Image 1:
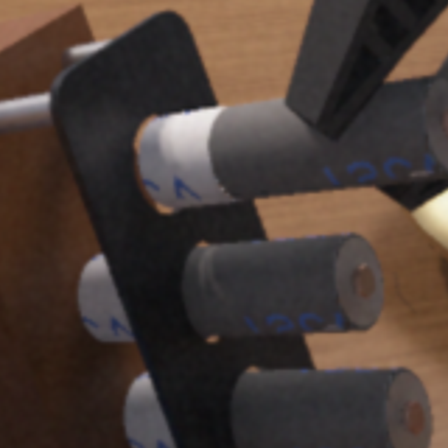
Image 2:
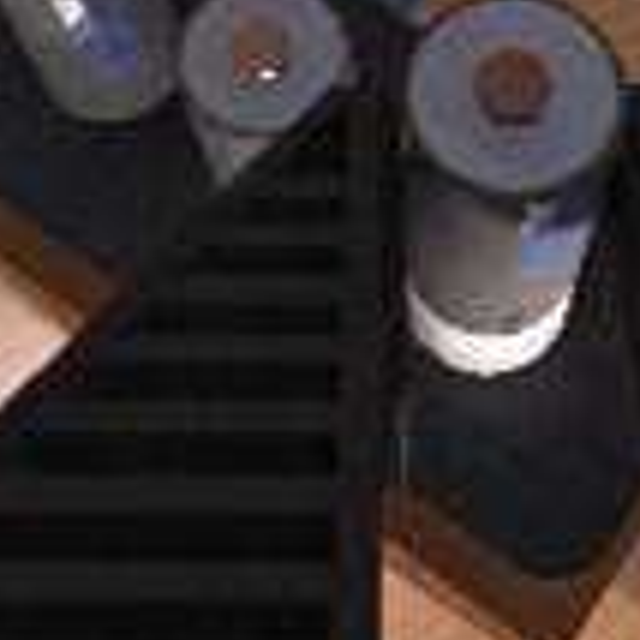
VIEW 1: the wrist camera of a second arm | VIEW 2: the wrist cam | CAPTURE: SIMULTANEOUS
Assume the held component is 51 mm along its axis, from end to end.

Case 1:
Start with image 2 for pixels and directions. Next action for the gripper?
It's lined up and straight, so slide it straight in.

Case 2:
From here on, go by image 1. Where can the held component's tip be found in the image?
(165, 162)

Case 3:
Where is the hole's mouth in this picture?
(165, 163)

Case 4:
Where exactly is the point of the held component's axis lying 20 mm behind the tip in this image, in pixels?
(269, 148)

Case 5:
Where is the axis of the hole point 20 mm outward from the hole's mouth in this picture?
(269, 149)

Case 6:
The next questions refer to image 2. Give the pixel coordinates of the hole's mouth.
(483, 296)

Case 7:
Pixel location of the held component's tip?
(485, 296)

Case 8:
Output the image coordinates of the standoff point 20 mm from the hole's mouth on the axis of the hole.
(492, 233)

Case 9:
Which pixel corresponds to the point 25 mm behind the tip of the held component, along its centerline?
(496, 213)

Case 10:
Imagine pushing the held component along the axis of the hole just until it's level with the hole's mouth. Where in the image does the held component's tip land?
(485, 296)

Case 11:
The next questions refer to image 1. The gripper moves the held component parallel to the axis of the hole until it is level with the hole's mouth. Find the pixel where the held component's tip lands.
(164, 162)
